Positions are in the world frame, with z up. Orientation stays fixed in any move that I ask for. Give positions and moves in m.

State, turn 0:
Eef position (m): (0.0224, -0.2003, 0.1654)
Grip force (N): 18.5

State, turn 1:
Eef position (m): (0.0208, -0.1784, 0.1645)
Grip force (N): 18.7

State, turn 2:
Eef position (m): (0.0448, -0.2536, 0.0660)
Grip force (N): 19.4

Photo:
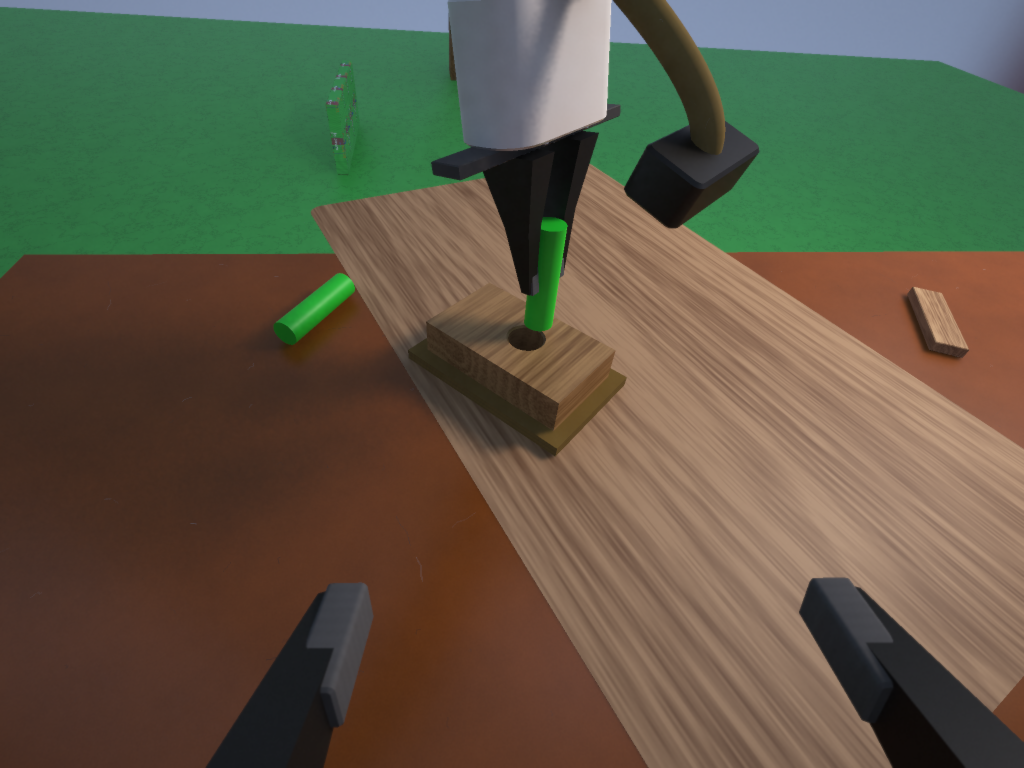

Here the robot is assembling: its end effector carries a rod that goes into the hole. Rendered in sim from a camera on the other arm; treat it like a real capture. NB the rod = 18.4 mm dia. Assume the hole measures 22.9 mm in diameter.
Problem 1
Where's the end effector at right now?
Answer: (0.0448, -0.2536, 0.0660)

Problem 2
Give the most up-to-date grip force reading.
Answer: 19.4 N

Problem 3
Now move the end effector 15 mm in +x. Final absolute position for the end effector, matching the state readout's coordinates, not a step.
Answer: (0.0598, -0.2536, 0.0660)

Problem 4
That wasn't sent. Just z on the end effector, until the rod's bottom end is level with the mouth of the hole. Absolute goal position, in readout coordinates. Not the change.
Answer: (0.0448, -0.2536, 0.0603)

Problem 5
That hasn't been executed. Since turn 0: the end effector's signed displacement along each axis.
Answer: (0.0224, -0.0533, -0.0994)
